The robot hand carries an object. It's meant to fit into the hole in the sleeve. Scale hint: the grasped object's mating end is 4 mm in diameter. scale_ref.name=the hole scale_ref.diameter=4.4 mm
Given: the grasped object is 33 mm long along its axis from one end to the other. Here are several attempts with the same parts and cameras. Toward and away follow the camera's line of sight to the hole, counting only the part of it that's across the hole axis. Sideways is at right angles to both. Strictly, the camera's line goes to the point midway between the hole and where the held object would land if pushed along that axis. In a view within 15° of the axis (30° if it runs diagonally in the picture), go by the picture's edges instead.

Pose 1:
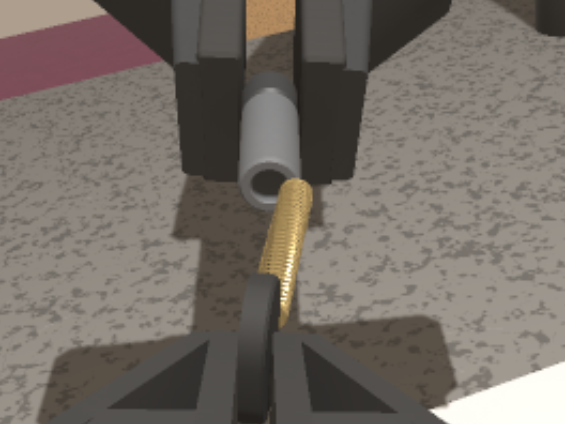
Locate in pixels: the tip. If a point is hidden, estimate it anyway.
(296, 192)

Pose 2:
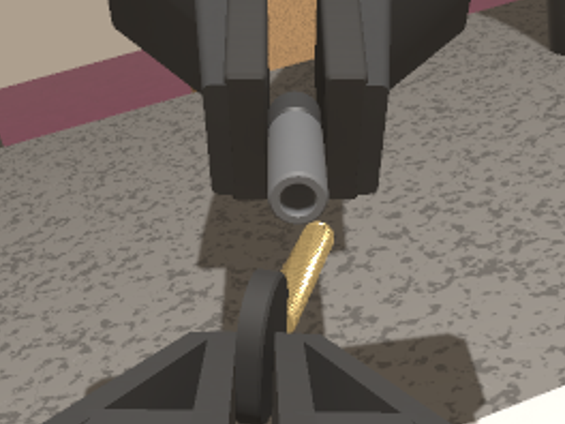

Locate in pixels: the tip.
(318, 236)

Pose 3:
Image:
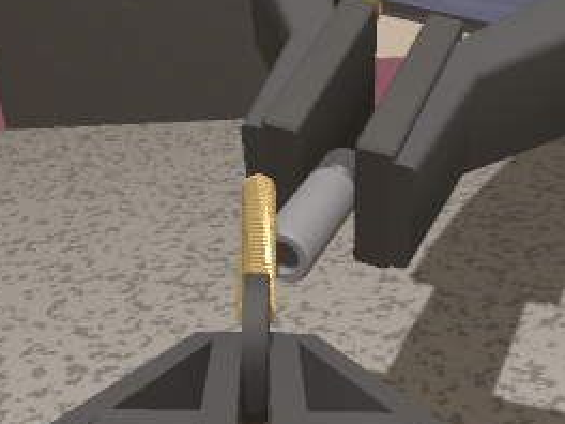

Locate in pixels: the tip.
(258, 188)
